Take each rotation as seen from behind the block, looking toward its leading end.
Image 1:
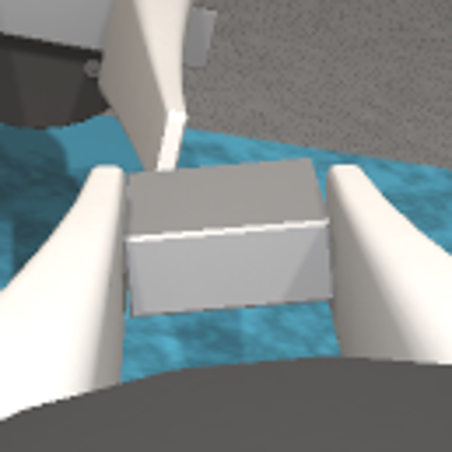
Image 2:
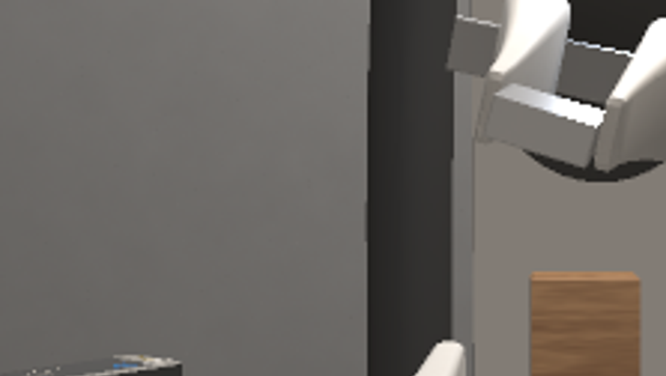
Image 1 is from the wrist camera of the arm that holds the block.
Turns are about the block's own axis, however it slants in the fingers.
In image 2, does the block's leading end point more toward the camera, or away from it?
Toward

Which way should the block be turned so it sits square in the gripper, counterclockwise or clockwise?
Clockwise
